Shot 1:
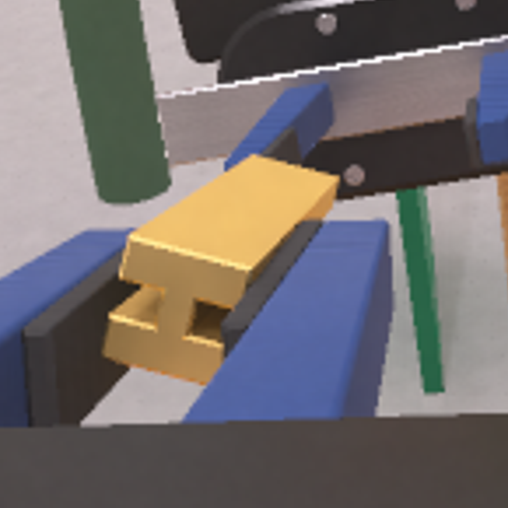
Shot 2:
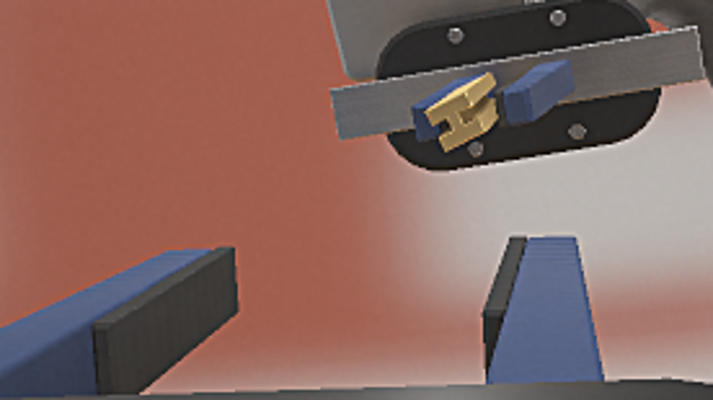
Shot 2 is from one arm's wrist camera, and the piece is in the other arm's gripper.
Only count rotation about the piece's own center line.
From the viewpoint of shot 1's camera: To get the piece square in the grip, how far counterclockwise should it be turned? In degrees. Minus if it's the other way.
17
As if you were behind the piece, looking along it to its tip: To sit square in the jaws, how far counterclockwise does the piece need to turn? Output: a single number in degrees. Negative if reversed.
17
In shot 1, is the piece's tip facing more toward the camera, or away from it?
away
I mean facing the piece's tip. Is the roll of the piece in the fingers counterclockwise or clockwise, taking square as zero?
counterclockwise
